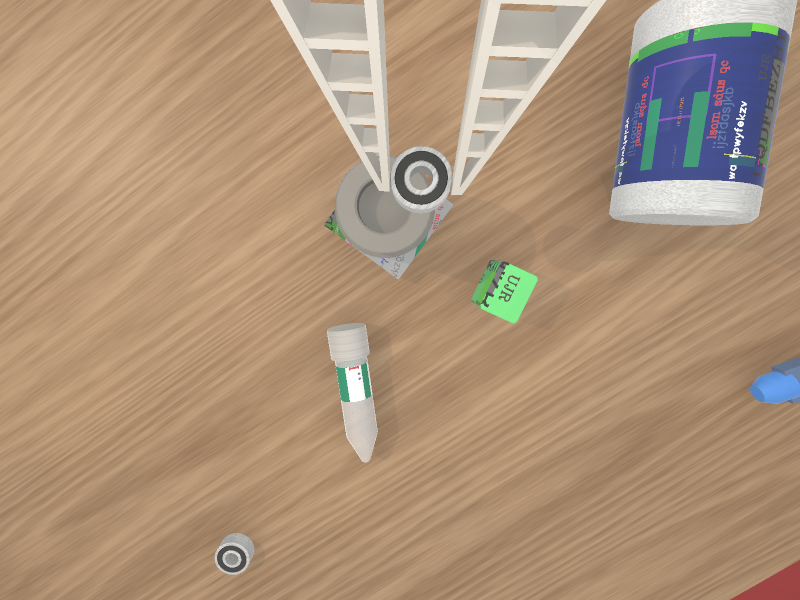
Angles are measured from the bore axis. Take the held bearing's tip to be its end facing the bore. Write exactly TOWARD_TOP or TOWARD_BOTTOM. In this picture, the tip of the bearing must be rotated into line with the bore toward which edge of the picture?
TOWARD_TOP
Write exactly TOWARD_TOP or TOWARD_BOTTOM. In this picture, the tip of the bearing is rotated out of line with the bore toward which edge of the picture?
TOWARD_BOTTOM
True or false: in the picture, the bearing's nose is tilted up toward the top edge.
False
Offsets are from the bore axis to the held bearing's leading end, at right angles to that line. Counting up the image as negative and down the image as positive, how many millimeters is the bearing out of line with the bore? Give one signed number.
-5.2 mm
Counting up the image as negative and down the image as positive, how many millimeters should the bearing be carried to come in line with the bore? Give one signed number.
+5.2 mm
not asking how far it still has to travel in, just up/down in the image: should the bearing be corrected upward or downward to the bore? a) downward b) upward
a
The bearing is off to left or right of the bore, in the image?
Right
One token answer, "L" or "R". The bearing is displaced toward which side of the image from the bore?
R
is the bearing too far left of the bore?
no
